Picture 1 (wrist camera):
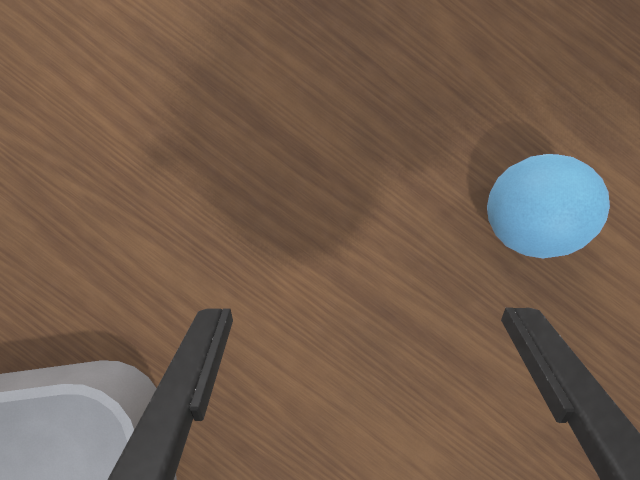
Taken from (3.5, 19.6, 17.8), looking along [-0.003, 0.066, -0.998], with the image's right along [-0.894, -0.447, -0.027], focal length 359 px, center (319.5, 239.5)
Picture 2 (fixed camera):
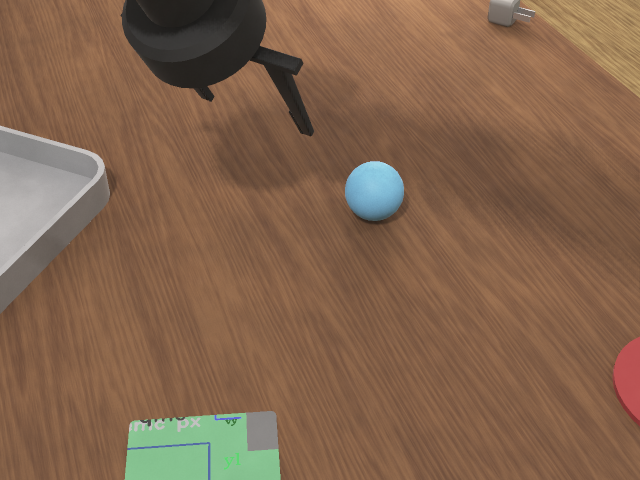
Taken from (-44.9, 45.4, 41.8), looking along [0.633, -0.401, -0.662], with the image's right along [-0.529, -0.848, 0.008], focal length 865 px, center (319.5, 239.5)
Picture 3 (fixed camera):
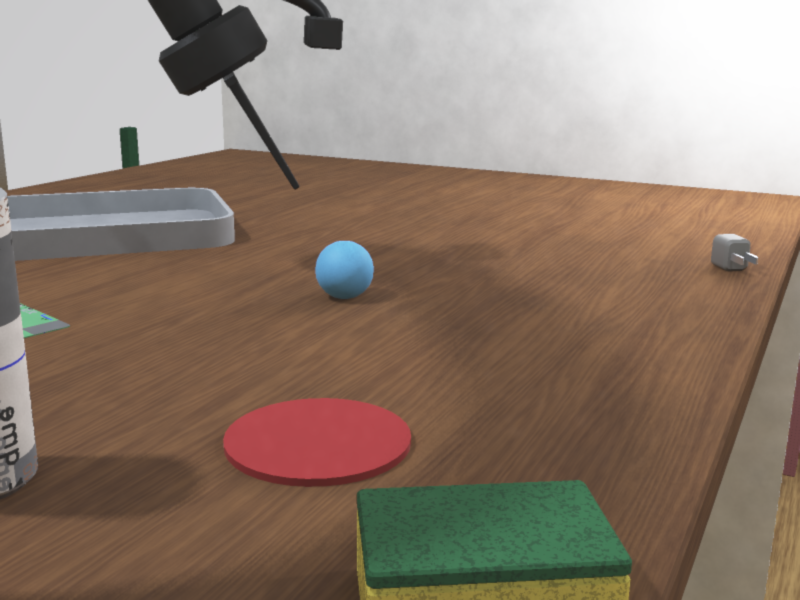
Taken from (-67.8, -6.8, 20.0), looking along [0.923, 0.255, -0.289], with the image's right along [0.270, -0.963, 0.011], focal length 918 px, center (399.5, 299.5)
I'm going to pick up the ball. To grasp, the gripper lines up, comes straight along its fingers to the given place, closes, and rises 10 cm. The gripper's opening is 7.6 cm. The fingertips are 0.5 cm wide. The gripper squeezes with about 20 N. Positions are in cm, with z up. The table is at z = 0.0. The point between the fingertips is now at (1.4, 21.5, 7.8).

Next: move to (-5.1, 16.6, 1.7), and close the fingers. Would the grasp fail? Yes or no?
Yes

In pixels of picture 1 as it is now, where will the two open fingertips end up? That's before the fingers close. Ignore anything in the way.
(447, 244) and (621, 243)

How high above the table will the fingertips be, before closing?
1.7 cm

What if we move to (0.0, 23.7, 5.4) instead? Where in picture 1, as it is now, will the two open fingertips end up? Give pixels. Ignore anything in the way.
(258, 367) and (474, 367)

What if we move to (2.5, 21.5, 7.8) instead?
(197, 296) and (466, 295)

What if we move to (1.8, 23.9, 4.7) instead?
(217, 342) and (420, 342)

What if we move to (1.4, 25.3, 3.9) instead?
(218, 369) and (409, 370)

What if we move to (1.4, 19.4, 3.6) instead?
(283, 238) and (477, 237)

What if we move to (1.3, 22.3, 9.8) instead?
(200, 366) and (534, 366)

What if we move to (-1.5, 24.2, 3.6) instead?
(294, 376) and (484, 376)
